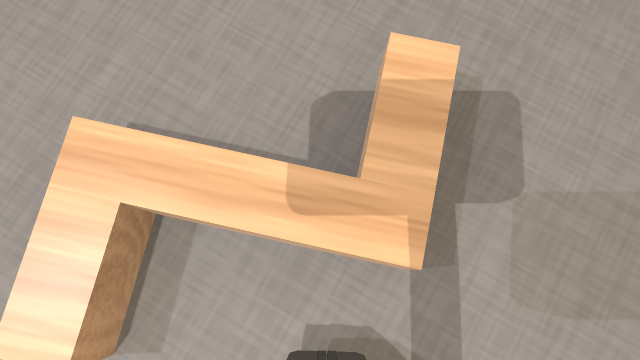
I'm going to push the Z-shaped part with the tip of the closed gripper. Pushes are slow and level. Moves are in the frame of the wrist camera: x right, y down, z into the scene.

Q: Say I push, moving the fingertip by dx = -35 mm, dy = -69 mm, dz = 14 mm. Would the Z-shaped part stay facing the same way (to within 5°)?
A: No

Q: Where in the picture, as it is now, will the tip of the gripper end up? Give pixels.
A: [209, 108]
